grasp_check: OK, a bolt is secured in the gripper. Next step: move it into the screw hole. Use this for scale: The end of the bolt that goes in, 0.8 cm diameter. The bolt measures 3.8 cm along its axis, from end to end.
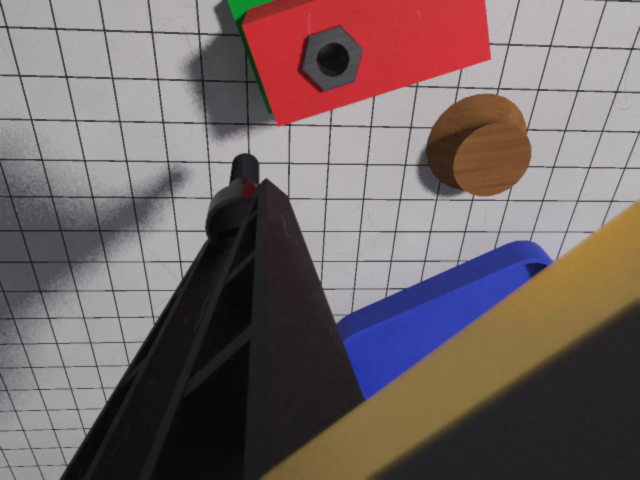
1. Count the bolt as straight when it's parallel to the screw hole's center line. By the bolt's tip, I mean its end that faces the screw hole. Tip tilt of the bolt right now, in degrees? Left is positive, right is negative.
+2°
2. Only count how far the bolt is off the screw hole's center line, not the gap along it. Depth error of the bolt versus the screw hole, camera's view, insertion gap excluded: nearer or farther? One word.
farther
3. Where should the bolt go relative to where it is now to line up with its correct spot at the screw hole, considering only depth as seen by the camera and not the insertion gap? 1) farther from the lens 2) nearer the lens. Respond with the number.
2
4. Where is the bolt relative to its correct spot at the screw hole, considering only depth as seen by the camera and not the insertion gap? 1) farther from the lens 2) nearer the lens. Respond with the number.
1
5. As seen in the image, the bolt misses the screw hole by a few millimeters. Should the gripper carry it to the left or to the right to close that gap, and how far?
To the right, 26 mm
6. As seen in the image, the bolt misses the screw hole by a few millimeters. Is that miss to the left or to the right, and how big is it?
To the left, 26 mm
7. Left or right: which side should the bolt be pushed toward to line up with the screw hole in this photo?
right
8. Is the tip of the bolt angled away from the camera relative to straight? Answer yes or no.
yes
